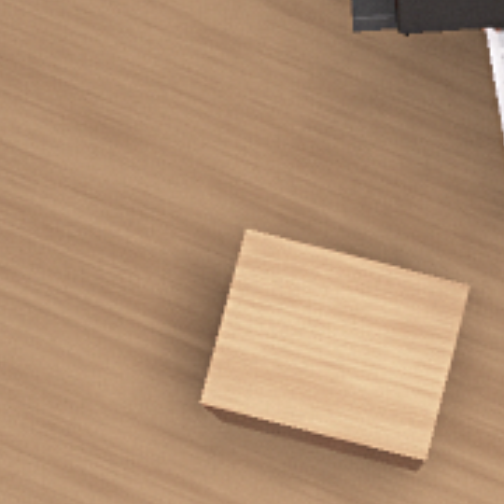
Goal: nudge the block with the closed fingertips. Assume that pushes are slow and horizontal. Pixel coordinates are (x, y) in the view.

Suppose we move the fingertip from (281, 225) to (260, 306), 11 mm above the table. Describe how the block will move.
It slides, and turns counterclockwise by about 15° (seen from above).

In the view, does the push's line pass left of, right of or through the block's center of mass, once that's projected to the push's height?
Left of it

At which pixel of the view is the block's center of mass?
(337, 358)

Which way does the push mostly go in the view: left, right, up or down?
down
